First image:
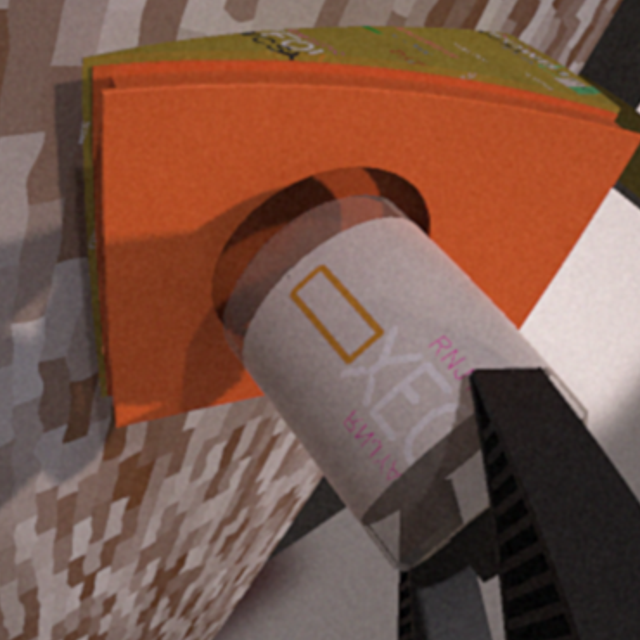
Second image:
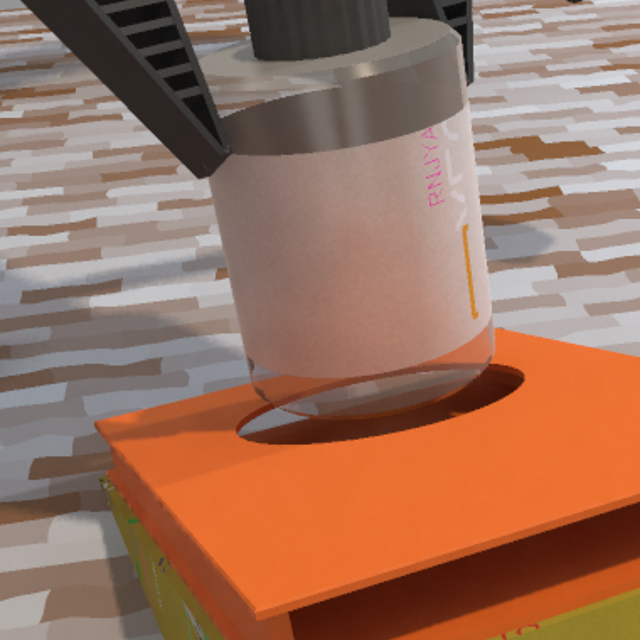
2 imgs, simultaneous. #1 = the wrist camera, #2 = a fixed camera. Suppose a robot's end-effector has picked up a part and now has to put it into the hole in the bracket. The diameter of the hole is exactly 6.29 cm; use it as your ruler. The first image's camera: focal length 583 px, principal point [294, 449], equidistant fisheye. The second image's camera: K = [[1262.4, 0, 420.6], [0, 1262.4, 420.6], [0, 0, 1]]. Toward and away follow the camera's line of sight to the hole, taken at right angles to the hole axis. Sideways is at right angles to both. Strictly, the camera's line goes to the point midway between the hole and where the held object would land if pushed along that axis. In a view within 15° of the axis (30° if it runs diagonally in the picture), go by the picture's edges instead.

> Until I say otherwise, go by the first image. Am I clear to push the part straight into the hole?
Not yet. Tilt the part's back end 9° left and 10° to the near side, pivoting on its leading end. Move the part 4.4 mm right and 6.3 mm to the far side. Then guide it straight in.
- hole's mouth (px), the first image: [326, 266]
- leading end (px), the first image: [313, 277]
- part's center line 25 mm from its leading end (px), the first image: [375, 348]
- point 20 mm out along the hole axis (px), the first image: [360, 320]
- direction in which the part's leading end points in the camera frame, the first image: [-0.56, -0.77, 0.30]
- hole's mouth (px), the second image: [380, 400]
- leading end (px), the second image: [374, 366]
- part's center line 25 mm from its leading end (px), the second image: [357, 259]
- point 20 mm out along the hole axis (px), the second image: [362, 309]
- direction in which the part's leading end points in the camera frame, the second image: [0.13, 0.88, 0.45]
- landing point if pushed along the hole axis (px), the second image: [379, 393]
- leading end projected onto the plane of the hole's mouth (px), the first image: [303, 262]
